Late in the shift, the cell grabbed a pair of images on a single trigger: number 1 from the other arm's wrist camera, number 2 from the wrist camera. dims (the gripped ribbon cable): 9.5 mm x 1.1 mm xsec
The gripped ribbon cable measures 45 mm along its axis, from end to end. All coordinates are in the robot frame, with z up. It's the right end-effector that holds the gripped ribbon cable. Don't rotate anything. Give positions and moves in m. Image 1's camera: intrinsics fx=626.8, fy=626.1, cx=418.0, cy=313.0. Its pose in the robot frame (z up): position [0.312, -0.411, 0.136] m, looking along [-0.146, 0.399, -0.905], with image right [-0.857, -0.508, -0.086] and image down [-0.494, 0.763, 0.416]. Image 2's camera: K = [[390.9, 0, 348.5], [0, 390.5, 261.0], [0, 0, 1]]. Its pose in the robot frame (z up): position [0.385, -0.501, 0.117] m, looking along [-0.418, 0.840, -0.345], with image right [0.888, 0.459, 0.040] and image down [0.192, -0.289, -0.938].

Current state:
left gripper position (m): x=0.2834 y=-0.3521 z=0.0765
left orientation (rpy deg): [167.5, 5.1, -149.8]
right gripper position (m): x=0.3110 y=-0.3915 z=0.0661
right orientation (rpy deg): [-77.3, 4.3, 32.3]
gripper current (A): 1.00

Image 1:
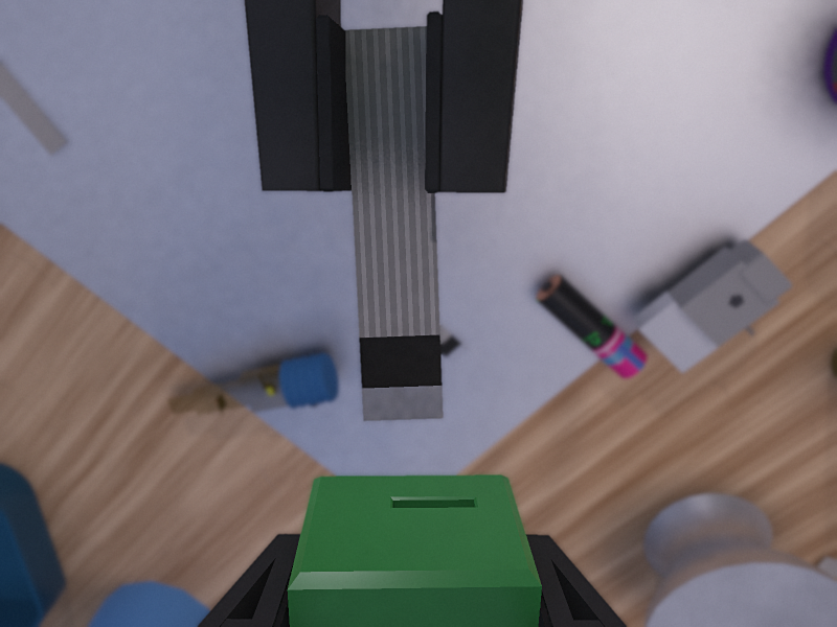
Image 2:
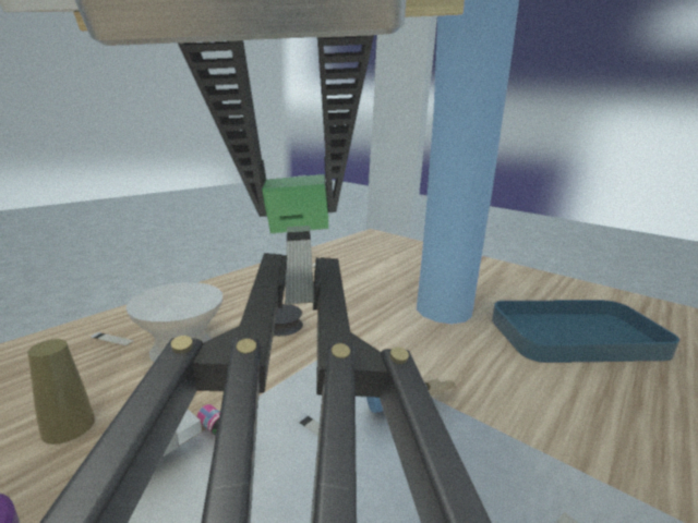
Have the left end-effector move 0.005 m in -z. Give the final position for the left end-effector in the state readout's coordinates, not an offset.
x=0.2834 y=-0.3521 z=0.0715
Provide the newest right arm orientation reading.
[-77.3, 4.3, 32.3]
